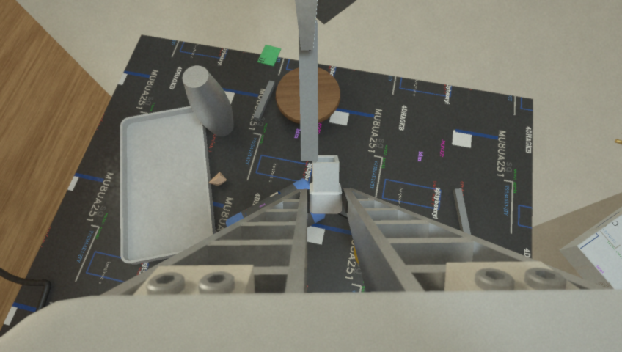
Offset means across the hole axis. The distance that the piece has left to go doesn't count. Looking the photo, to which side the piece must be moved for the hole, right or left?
Right
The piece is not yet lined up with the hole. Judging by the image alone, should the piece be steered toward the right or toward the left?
Toward the right
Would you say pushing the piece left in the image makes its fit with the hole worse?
Yes
